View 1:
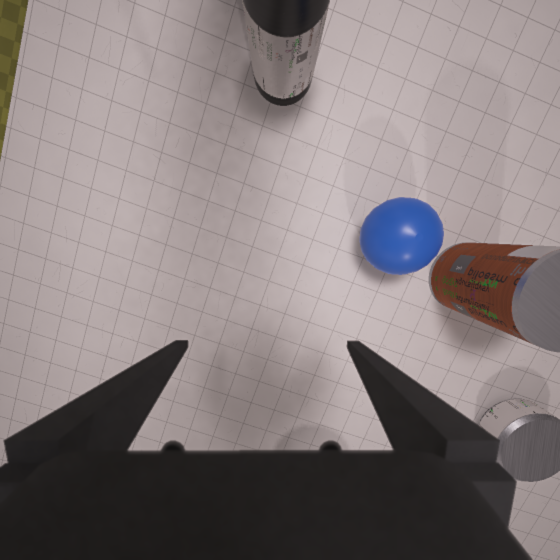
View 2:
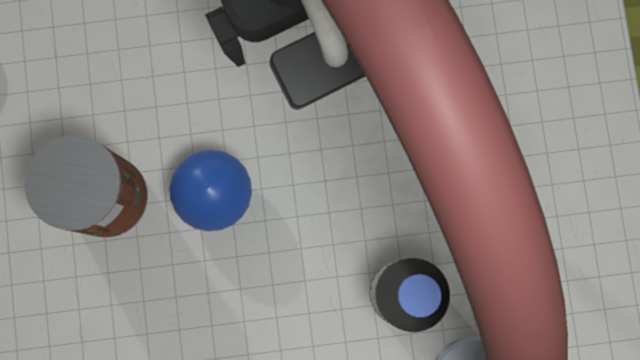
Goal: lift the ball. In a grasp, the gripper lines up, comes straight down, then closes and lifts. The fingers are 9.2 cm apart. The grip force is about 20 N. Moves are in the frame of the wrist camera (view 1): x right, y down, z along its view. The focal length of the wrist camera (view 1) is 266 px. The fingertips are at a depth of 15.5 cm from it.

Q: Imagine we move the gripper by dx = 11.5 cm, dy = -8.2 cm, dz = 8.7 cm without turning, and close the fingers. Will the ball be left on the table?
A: No

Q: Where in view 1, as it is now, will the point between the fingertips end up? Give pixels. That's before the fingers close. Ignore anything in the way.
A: [398, 230]

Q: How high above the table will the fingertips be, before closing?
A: 4.0 cm
